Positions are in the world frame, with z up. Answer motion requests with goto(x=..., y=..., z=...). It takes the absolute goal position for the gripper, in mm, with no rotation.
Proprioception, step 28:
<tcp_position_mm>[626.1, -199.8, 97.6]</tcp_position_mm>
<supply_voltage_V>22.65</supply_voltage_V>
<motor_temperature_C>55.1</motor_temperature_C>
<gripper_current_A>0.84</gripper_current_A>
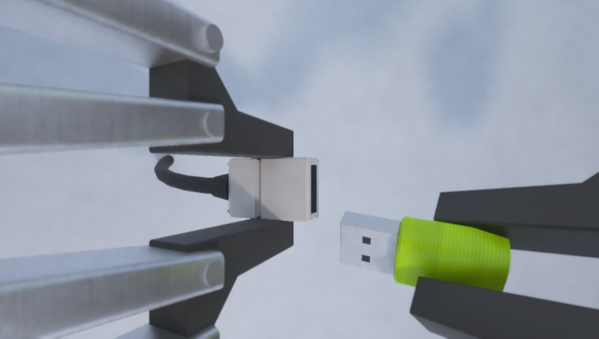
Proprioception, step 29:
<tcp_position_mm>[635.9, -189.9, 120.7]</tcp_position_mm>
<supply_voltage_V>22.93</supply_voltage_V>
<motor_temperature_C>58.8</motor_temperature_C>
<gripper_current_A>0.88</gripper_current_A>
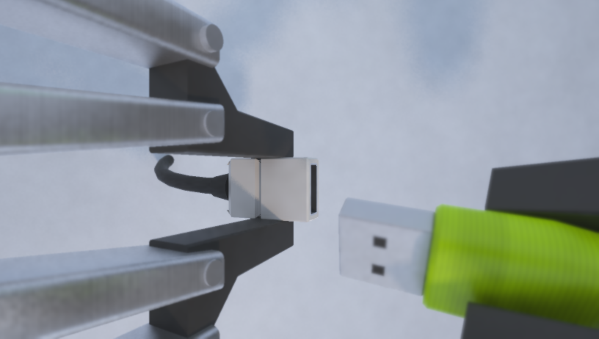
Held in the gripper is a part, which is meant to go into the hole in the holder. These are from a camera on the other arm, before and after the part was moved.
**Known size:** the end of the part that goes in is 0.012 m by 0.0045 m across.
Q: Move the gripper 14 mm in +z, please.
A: goto(x=635.9, y=-189.9, z=134.7)
